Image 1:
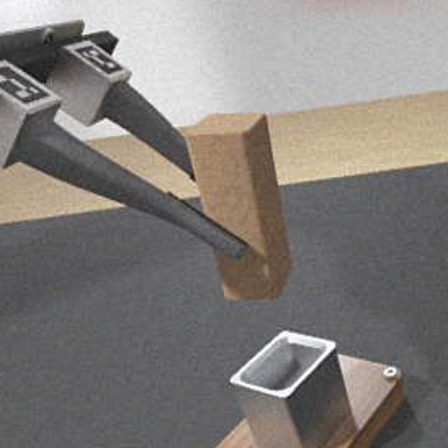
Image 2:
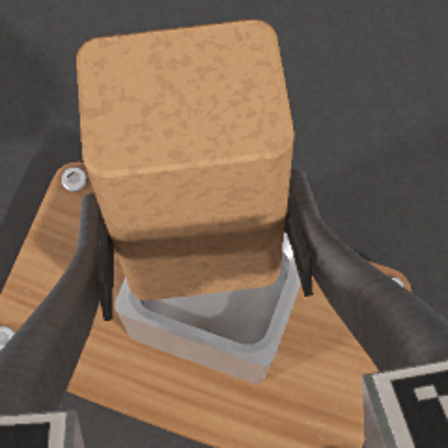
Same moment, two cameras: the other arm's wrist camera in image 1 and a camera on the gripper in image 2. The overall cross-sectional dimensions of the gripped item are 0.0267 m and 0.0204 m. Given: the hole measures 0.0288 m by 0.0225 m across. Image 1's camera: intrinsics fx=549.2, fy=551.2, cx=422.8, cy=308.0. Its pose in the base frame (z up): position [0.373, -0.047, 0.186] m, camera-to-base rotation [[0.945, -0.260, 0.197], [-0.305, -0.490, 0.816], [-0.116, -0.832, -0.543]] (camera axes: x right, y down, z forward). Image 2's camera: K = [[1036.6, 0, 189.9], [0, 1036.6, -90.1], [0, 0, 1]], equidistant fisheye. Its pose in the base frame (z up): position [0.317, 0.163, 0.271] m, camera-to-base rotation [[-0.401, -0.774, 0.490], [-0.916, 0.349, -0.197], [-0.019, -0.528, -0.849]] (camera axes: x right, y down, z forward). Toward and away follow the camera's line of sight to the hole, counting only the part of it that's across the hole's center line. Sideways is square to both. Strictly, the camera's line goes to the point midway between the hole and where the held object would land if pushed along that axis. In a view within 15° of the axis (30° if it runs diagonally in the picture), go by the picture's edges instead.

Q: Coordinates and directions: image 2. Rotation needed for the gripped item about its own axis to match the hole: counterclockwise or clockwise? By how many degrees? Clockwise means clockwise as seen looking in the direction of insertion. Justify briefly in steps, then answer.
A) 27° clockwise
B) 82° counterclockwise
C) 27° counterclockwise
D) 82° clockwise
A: Across its tip, its midline runs from (129, 249) to (271, 231)
Matched to the hole, that would run from (134, 218) to (267, 263)
So it's rolled about 27° counterclockwise
Answer: A
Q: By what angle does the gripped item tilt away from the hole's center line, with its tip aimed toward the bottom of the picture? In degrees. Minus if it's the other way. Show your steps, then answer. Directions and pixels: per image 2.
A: Tip at (200, 241)
50 mm back along its center line: (185, 123)
If it were straight, that would be at (196, 153)
The difference has a component of 30.8 px toward the top of the picture
At about 6.97 px/mm, that's 30.8 / 6.97 = 4.4 mm
Its upper end leans asin(4.4 / 50) = 5° that way, so its tip points toward the bottom of the picture
Answer: 5
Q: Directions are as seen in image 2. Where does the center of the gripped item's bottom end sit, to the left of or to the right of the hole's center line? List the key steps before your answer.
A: Tip at (200, 241), hole at (214, 277)
Gap along the axis ≈ 36.6 mm
Pushed straight in, it lands at (201, 281)
Its miss has a component of 12.6 px left
Scale that way ≈ 4.74 px/mm
Offset = 12.6 / 4.74 = 2.7 mm
Answer: Left
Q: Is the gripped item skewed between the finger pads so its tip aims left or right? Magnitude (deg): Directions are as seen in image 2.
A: 0°
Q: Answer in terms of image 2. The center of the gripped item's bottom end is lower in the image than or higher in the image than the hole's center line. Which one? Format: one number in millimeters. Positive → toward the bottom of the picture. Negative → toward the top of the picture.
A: 0.7
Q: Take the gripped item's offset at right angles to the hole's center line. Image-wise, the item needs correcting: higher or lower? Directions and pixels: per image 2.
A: Higher
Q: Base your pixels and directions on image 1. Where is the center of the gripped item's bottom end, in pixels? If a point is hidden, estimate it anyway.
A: (260, 281)
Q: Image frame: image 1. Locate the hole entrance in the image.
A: (284, 361)
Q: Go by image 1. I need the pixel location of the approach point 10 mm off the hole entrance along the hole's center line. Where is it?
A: (278, 342)
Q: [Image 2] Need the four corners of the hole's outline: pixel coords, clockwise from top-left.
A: (170, 207), (296, 251), (260, 349), (131, 302)
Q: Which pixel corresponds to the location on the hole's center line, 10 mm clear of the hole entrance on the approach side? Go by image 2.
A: (214, 268)
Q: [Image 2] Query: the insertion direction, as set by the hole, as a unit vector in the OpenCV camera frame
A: [0.02, 0.53, 0.85]
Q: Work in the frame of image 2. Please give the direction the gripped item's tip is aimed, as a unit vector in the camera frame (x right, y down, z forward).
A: [0.05, 0.60, 0.80]
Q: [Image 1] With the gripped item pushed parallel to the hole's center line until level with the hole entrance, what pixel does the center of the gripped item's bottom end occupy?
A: (284, 357)
